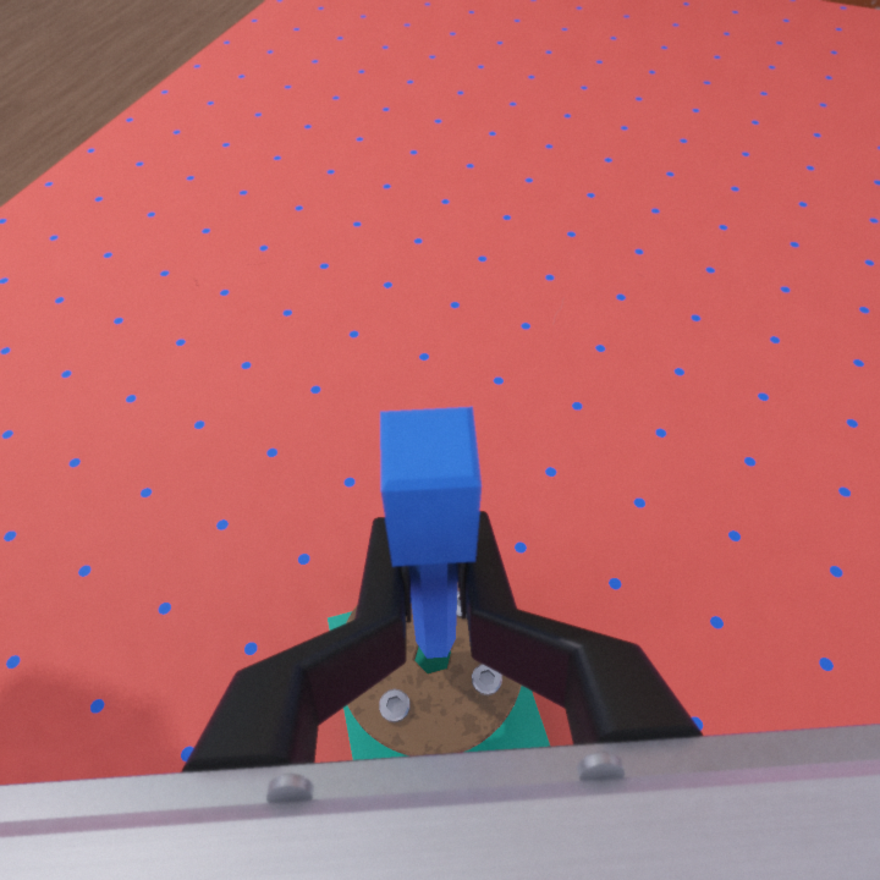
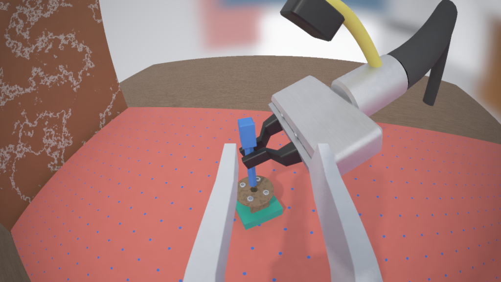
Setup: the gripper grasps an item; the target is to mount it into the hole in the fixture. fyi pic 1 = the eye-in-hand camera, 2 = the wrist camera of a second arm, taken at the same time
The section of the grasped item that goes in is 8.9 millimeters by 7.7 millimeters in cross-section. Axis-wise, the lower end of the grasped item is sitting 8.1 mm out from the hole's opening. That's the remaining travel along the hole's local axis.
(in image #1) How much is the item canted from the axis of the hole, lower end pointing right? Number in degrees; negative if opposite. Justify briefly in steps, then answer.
Lower end at (435, 640)
50 mm back along its center line: (432, 541)
If it were straight, that would be at (430, 542)
The difference has a component of 2.3 px right
At about 6.15 px/mm, that's 2.3 / 6.15 = 0.4 mm
Its top leans asin(0.4 / 50) = 0° that way
So: 0

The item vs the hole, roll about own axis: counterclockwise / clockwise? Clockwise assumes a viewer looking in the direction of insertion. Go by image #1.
Clockwise

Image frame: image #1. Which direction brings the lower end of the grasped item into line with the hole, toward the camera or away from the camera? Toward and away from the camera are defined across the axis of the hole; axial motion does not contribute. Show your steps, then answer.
Image #1: lower end at (435, 640), hole at (432, 654)
Image #2: lower end at (252, 183), hole at (254, 189)
Let g be the gap along the axis, d the offset away from image #1's camera, and s the offset to the right in image #1
s ≈ 0.9 mm
In image #1 it looks 2.9 mm out along the axis: 0.29 g + 0.96 d - 0.01 s = 2.9
In image #2 it looks 5.7 mm out along the axis: 0.63 g - 0.11 d + 0.77 s = 5.7
Solving: g = 8.1 mm, d = 0.6 mm
So: Toward
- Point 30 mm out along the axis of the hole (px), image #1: (429, 608)
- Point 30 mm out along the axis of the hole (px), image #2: (252, 170)
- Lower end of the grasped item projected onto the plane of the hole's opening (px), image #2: (253, 188)
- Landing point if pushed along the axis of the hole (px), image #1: (436, 651)
